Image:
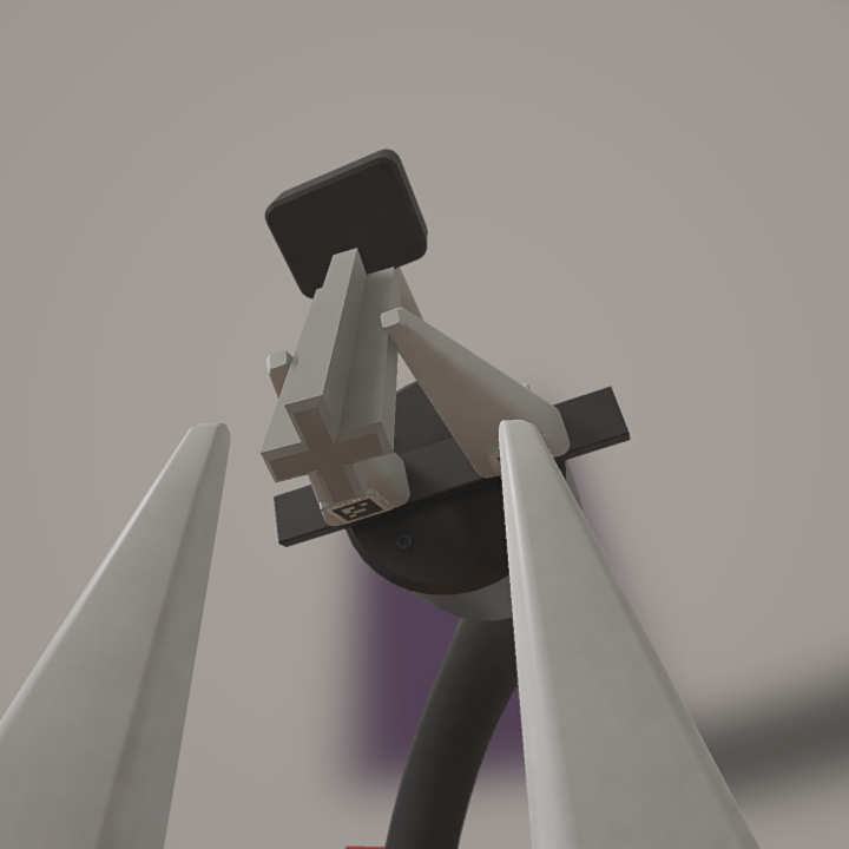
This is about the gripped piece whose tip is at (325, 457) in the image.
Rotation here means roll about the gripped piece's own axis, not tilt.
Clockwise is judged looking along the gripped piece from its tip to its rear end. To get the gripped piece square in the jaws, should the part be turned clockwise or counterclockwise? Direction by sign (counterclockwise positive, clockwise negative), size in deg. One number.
+5
